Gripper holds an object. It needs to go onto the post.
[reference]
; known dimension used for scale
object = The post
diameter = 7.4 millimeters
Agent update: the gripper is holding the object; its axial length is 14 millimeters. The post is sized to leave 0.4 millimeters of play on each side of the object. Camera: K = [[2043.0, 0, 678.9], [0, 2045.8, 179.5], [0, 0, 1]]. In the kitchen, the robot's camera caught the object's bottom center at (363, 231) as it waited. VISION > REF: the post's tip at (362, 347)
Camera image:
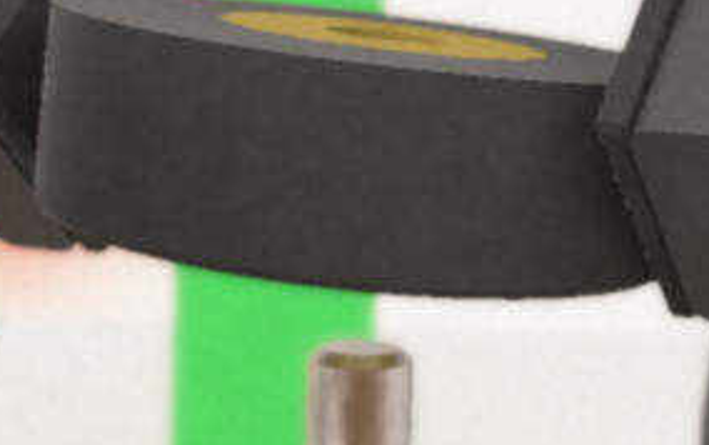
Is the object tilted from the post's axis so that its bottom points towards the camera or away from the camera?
away
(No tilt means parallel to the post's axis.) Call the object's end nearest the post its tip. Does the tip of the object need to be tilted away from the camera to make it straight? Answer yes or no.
no
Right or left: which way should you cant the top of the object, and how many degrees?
Left, 5 degrees
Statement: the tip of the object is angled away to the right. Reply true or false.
false
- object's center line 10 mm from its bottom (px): (379, 88)
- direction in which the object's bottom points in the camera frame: [-0.13, 0.98, 0.13]
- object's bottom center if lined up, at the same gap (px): (365, 231)
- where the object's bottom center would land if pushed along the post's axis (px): (359, 348)
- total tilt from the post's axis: 5 deg
